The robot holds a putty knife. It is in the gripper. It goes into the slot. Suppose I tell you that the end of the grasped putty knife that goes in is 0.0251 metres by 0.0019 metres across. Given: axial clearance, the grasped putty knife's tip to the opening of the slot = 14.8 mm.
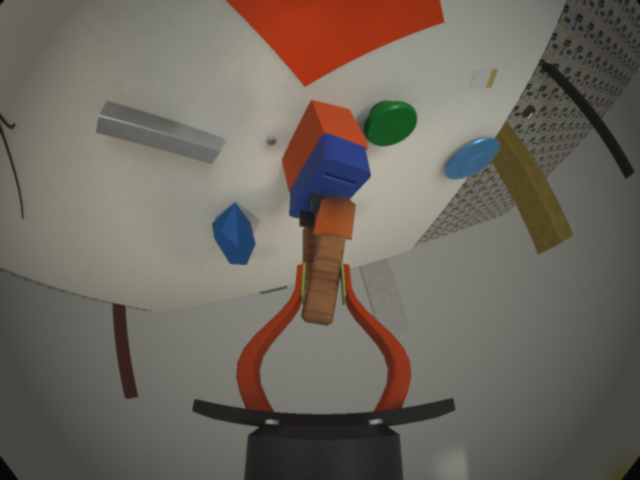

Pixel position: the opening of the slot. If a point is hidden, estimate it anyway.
[340, 179]

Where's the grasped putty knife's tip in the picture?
[339, 195]

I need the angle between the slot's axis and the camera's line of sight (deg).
49 deg

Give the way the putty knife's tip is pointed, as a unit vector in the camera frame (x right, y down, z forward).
[0.18, -0.77, 0.61]

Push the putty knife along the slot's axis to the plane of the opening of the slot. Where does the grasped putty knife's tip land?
[338, 181]

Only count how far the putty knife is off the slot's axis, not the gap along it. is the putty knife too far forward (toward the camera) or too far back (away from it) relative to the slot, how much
too far back, 2 mm

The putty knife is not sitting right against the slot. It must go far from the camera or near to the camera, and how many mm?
Near to the camera, by 2 mm.

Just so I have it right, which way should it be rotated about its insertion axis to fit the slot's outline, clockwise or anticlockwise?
Clockwise

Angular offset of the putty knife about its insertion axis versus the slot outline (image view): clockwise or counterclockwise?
counterclockwise

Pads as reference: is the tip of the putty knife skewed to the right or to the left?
Right

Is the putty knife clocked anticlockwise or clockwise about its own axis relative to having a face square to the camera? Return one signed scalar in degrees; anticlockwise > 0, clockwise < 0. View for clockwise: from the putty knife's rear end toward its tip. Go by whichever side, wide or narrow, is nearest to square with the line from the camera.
4

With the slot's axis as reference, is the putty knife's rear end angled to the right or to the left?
Left

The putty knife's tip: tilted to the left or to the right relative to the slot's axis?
Right

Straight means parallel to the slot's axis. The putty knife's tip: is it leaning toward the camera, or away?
away

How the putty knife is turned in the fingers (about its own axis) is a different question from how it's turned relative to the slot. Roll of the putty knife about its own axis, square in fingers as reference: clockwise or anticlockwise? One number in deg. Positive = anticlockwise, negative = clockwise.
-1

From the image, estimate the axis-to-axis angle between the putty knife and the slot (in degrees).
15 deg
